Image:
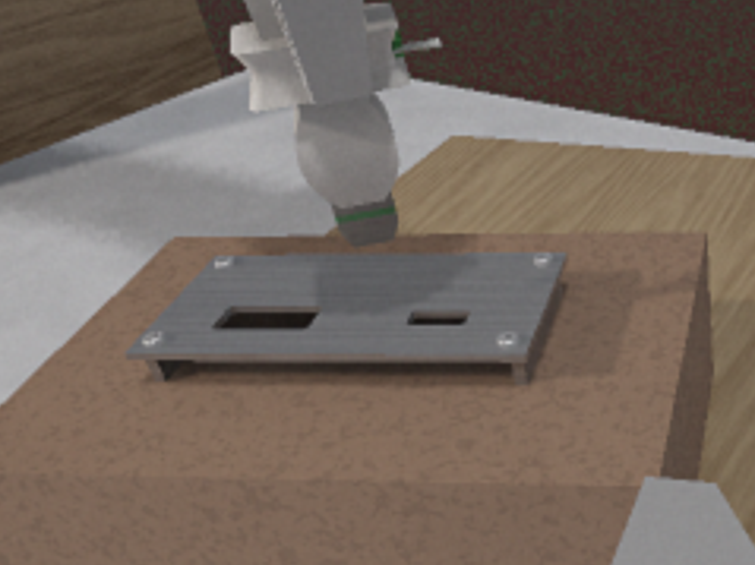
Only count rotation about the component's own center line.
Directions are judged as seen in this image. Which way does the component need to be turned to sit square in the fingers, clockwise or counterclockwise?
counterclockwise

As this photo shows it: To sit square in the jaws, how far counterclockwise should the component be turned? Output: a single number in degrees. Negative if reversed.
11
